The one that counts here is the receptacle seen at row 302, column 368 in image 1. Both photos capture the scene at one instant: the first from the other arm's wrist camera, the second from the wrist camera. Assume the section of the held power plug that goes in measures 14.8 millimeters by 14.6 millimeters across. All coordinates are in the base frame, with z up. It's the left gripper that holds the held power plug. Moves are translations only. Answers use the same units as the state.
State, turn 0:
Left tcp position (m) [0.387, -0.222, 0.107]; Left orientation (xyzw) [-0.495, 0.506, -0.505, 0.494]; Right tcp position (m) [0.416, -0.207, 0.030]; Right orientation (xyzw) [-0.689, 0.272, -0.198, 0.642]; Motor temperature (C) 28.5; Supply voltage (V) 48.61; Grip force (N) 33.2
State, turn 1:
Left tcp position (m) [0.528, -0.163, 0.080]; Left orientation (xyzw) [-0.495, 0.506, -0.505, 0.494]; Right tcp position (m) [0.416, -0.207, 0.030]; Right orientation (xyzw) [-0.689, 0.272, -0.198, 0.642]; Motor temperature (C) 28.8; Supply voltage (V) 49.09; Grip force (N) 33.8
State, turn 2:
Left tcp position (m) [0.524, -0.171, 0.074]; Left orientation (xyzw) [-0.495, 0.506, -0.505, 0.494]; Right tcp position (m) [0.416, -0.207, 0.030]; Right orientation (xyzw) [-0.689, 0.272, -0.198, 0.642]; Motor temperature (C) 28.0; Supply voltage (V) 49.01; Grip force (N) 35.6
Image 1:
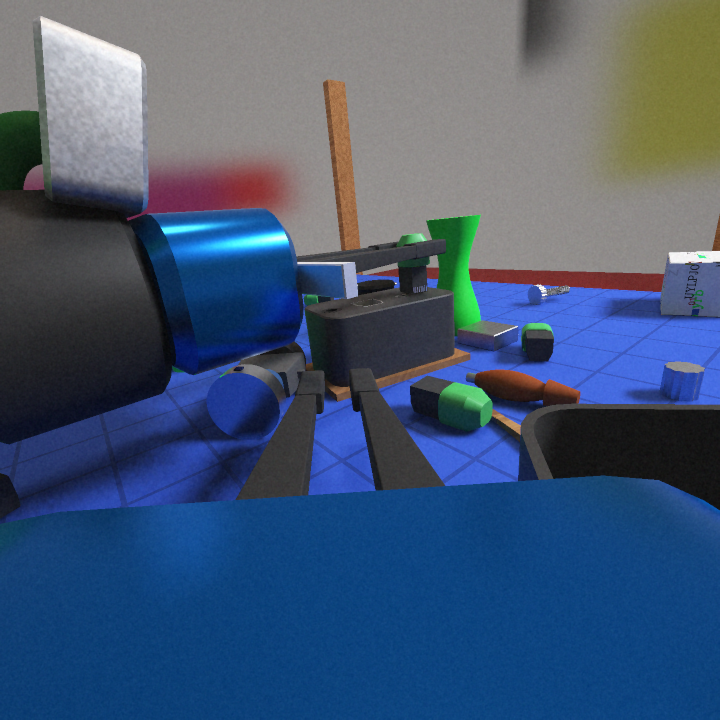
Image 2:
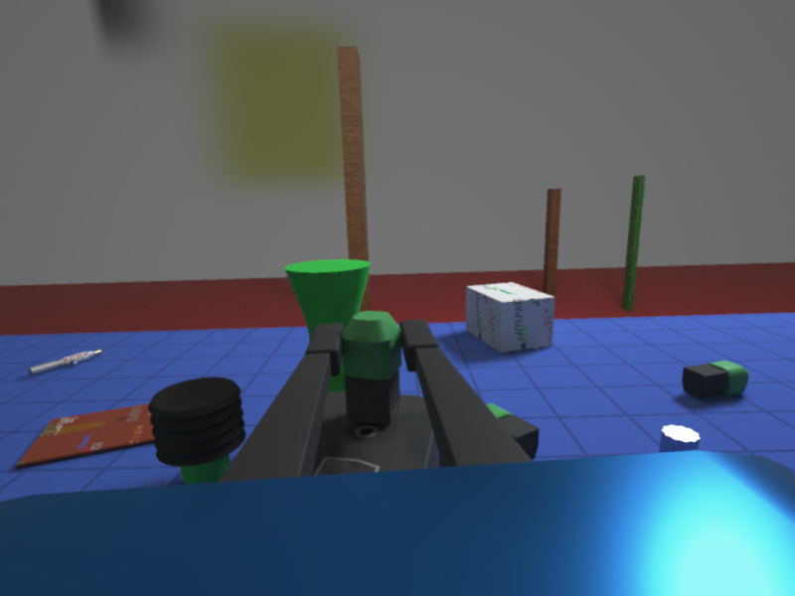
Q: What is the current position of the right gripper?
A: [0.416, -0.207, 0.030]
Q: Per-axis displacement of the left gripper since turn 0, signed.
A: [0.137, 0.051, -0.033]
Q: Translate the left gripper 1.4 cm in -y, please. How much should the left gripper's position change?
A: [0.000, -0.014, 0.000]
